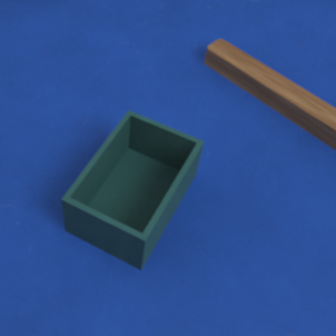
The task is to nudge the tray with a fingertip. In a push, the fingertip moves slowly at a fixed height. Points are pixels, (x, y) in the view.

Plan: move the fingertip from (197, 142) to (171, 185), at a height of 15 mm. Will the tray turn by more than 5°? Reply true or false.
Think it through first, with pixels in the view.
In the view, it goes mostly down.
The center of mass is at (134, 189).
The push's line passes right of the center of mass.
Pushing down, right of the center of mass, turns it clockwise.
Answer: true
